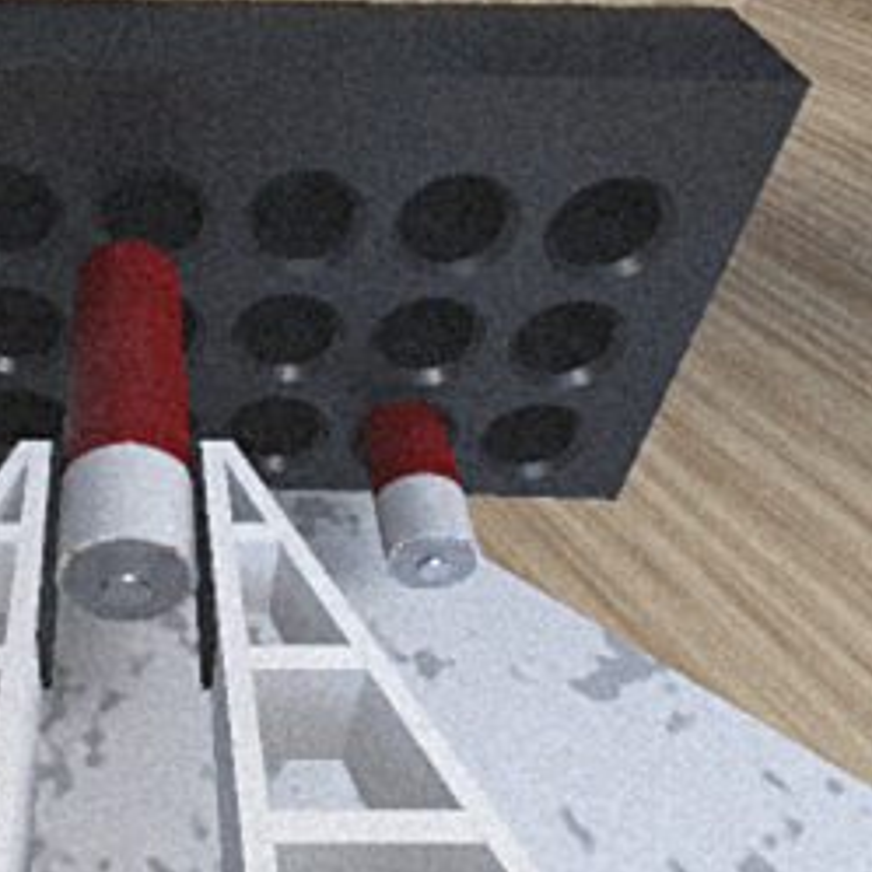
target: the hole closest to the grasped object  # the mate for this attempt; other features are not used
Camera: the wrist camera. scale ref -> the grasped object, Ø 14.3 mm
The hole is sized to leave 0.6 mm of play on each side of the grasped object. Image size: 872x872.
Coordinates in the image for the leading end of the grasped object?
(126, 280)
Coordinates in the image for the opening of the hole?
(151, 220)
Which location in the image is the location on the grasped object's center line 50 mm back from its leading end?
(126, 582)
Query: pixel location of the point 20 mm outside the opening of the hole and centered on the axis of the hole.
(148, 305)
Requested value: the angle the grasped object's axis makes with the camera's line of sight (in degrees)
36.8 degrees
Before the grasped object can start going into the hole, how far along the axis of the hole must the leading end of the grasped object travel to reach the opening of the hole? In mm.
14.0 mm
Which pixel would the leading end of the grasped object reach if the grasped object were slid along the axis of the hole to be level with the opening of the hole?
(130, 223)
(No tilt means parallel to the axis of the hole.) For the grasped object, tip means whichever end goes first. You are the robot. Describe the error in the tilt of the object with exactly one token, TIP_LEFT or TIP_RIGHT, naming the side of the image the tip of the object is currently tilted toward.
TIP_LEFT
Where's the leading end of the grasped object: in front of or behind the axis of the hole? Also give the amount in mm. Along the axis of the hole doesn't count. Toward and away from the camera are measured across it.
Behind, 0.6 mm
